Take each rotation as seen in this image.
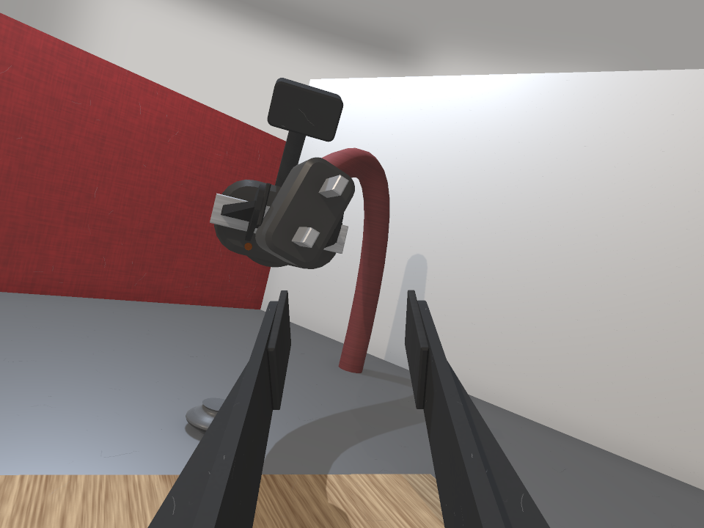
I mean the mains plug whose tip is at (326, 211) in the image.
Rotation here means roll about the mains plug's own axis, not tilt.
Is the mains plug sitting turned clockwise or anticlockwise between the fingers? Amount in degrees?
17° clockwise
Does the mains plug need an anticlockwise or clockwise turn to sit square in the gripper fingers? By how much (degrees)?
17° anticlockwise
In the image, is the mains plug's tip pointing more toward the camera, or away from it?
toward
